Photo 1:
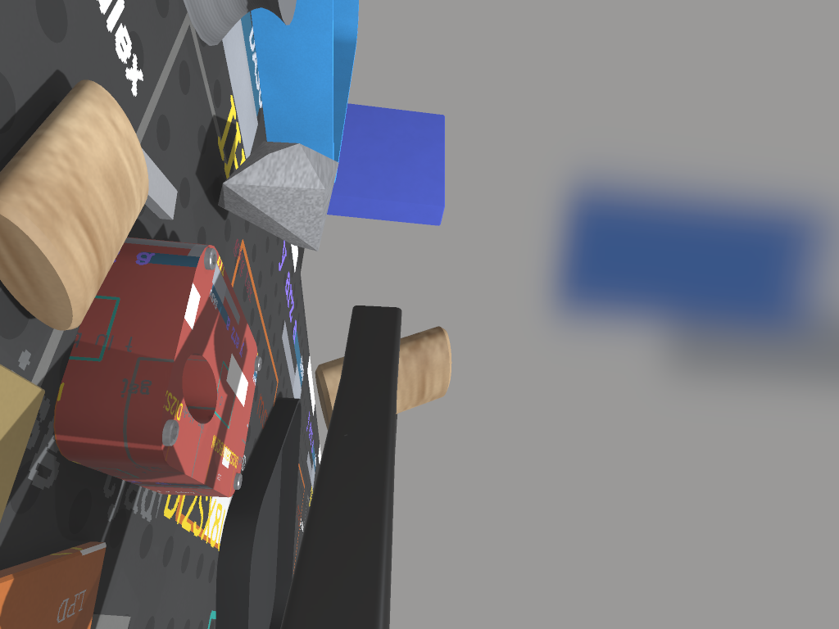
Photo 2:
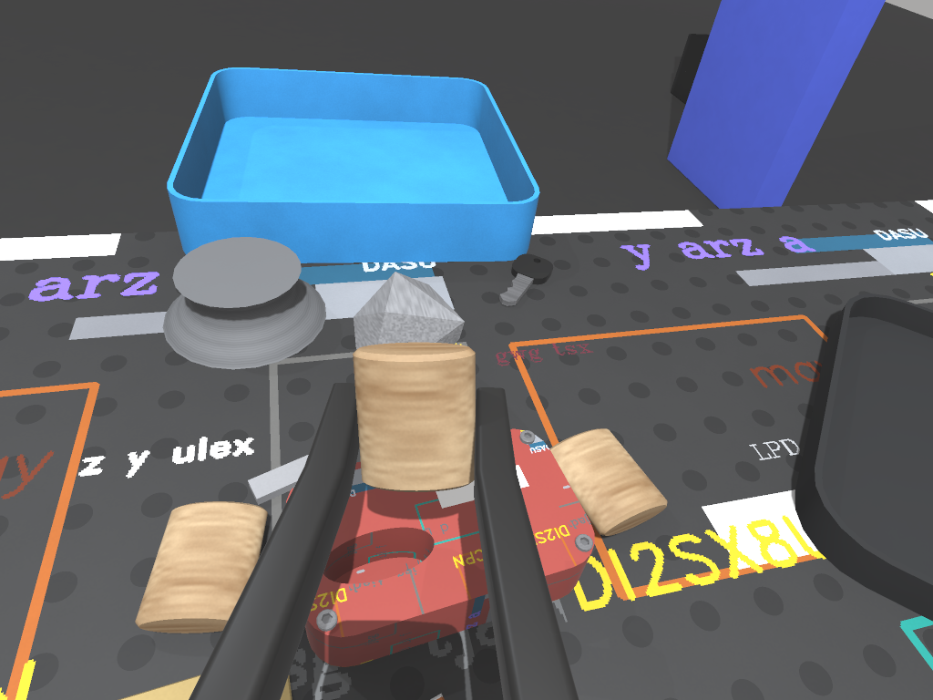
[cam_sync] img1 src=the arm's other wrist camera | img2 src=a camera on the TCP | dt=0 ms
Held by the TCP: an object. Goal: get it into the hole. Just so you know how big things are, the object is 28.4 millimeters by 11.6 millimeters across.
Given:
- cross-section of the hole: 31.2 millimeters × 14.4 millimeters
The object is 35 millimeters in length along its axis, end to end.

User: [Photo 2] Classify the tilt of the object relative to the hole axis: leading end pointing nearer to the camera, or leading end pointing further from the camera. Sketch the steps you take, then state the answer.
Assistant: If it were straight, the object would be seen about 35° from end-on
It's seen about 59° from end-on
Its back end leans 59 - 35 = 24° further from the camera, so its leading end points nearer to the camera
=> nearer
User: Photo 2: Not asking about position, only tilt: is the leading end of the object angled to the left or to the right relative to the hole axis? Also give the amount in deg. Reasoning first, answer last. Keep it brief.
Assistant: Leading end at [418, 482]
30 mm back along its center line: [414, 369]
If it were straight, that would be at [425, 400]
The difference has a component of 10.8 px to the left
At about 4.47 px/mm, that's 10.8 / 4.47 = 2.4 mm
Its back end leans asin(2.4 / 30) = 5° that way, so its leading end points to the right
=> right, 5°
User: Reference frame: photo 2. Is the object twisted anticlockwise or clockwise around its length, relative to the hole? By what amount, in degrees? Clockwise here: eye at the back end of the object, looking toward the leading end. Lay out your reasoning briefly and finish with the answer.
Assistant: Across its leading end, its midline runs from [368, 482] to [469, 481]
Matched to the hole, that would run from [369, 492] to [466, 472]
So it's rolled about 21° clockwise
=> clockwise, 21°
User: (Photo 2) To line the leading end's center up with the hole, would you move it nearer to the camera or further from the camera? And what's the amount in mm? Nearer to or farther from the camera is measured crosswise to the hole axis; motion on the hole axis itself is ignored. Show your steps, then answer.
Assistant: Photo 2: leading end at [418, 482], hole at [379, 554]
Photo 1: leading end at [322, 403], hole at [201, 390]
Let g be the gap along the axis, d the offset away from photo 2's camera, and s the offset to the right in photo 2
s ≈ 9.4 mm
In photo 2 it looks 16.6 mm out along the axis: 0.48 g + 0.88 d - 0.05 s = 16.6
In photo 1 it looks 29.7 mm out along the axis: 0.96 g + 0.15 d + 0.23 s = 29.7
Solving: g = 28.0 mm, d = 4.1 mm
=> nearer, 4.1 mm
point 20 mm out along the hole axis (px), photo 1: [287, 395]
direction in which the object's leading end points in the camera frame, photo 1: [-0.91, 0.28, -0.30]
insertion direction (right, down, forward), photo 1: [-0.99, -0.08, -0.10]
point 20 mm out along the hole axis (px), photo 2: [379, 514]
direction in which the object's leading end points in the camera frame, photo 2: [0.01, 0.95, 0.32]
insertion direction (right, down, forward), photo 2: [-0.10, 0.73, 0.67]
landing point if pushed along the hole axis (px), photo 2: [414, 540]
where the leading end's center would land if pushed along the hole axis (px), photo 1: [212, 396]
